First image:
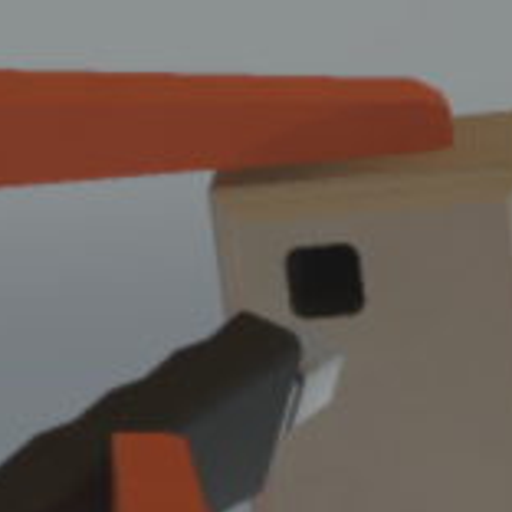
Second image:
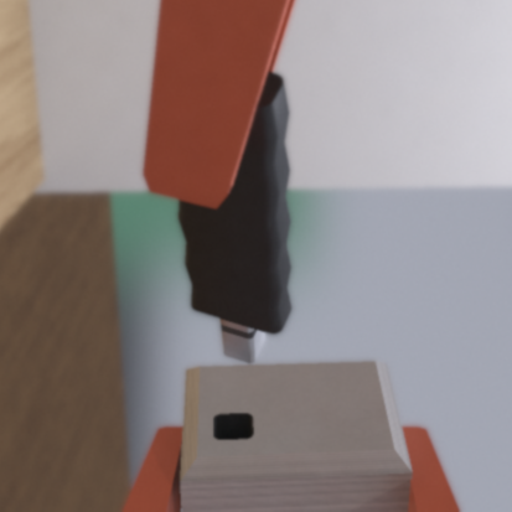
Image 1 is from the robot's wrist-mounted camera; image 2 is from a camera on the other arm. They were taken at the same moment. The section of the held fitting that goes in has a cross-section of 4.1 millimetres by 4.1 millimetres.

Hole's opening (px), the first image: (324, 281)
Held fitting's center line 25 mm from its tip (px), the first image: (104, 500)
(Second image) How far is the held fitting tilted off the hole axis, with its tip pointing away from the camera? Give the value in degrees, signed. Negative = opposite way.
+21
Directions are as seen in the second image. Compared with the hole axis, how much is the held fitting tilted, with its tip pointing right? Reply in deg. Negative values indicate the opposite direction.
+2
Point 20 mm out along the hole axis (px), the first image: (297, 383)
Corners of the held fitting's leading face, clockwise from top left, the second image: (234, 328), (267, 338), (254, 366), (221, 356)
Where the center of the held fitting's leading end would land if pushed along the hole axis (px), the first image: (324, 302)
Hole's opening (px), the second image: (233, 426)
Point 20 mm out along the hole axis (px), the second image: (231, 289)
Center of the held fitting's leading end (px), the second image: (244, 347)
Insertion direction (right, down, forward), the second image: [-0.03, 0.87, 0.48]
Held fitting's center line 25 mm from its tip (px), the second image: (233, 207)
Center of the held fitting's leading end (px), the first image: (309, 363)
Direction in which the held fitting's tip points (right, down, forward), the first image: [0.50, -0.15, 0.85]
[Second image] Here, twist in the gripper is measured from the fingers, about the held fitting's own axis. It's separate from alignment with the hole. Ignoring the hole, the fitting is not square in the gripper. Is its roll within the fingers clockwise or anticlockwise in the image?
Clockwise
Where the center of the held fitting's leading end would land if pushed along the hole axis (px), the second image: (245, 426)
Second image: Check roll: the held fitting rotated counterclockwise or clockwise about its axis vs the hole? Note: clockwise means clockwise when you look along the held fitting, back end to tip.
Clockwise
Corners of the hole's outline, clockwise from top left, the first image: (284, 250), (356, 243), (364, 312), (293, 318)
